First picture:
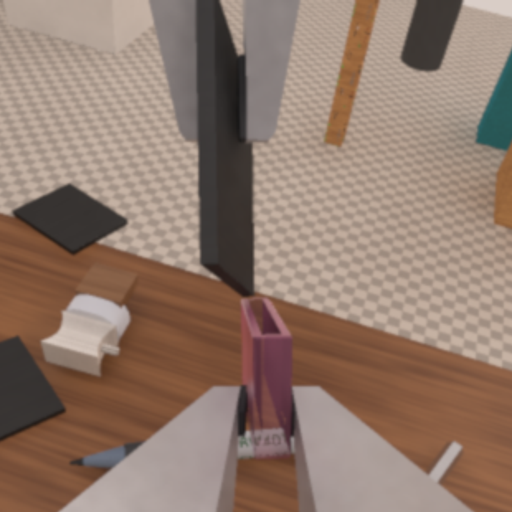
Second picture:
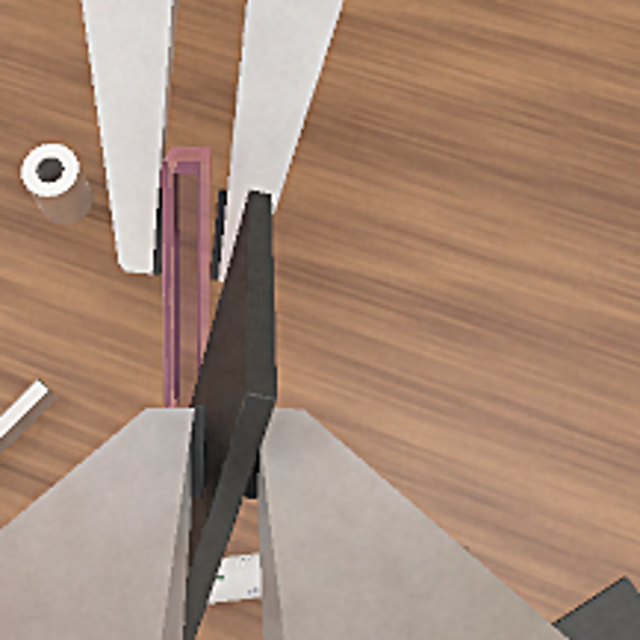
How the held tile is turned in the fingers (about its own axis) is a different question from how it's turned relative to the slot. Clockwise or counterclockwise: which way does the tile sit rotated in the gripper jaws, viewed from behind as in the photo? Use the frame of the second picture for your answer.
Clockwise

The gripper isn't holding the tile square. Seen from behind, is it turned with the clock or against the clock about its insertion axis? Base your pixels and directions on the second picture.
It's turned with the clock.

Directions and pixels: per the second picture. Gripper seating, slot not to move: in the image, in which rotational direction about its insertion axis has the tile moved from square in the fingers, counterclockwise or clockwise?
Clockwise

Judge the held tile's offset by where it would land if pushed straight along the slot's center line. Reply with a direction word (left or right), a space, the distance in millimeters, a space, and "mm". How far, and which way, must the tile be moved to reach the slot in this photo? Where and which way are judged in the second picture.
left 7.2 mm

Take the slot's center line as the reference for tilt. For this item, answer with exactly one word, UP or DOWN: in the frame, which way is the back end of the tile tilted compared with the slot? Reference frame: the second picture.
DOWN

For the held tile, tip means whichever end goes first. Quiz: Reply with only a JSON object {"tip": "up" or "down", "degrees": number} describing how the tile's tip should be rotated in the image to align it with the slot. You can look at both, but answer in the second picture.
{"tip": "down", "degrees": 17}

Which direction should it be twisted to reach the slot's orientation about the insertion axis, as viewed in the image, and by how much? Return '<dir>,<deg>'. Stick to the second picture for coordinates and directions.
counterclockwise,13

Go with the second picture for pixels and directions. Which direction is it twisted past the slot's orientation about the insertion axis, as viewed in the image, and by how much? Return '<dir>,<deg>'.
clockwise,13

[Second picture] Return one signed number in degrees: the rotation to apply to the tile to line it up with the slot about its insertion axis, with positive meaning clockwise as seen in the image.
-13

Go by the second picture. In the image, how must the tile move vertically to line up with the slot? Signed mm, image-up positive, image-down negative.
-0.9 mm
